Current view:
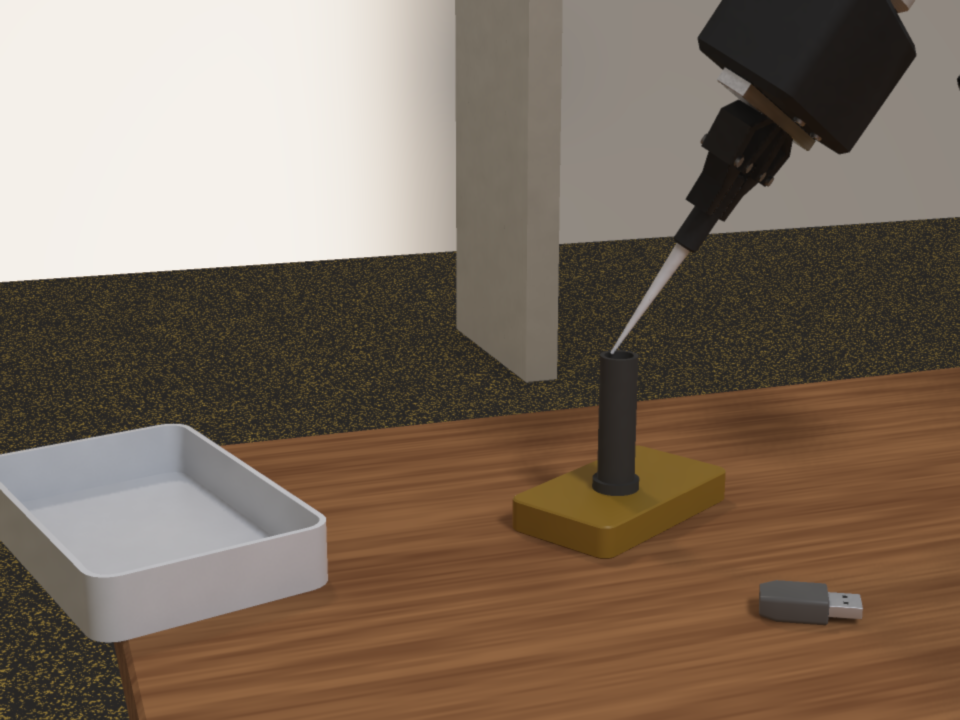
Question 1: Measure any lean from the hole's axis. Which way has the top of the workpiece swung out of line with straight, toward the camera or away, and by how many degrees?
Away from the camera, 5°
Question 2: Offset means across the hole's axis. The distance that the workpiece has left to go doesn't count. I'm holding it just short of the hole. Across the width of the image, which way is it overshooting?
To the left.
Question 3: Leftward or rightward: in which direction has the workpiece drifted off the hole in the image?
Leftward
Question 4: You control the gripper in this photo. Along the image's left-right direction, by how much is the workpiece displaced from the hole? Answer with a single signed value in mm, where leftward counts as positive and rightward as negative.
+3.1 mm
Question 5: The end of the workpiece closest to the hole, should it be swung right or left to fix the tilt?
It should be swung right.
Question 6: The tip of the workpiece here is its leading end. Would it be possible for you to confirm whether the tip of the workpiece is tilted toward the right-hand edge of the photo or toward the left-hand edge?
It is tilted toward the left-hand edge.
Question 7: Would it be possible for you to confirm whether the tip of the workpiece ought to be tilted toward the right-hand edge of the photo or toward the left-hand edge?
It ought to be tilted toward the right-hand edge.
